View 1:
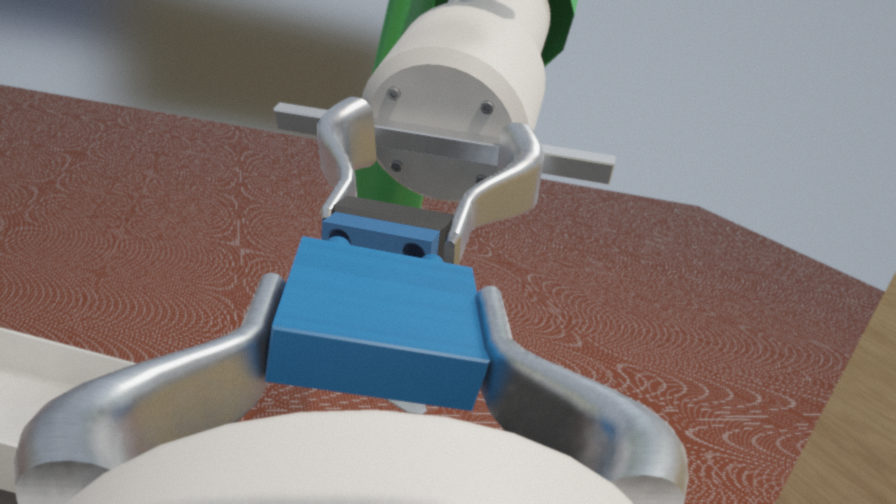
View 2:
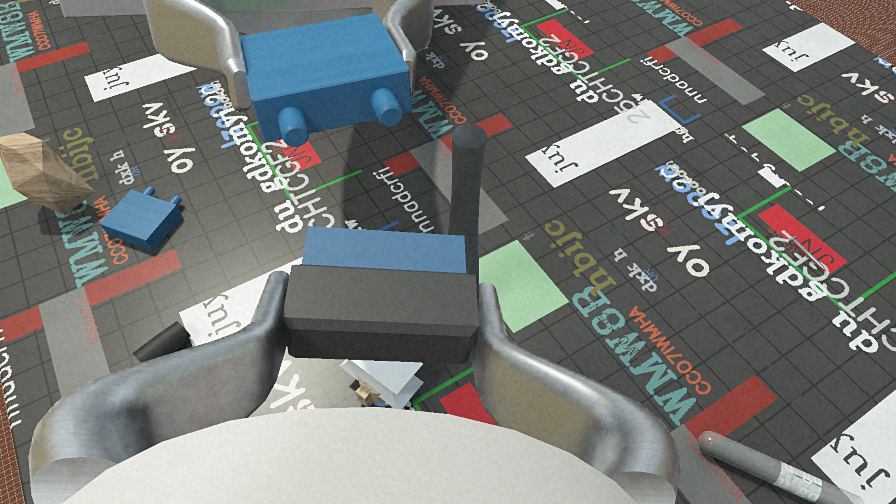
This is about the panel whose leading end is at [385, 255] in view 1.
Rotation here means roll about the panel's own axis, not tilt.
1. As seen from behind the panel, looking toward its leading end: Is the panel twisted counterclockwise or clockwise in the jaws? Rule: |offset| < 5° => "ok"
clockwise
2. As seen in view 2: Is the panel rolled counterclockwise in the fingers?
yes
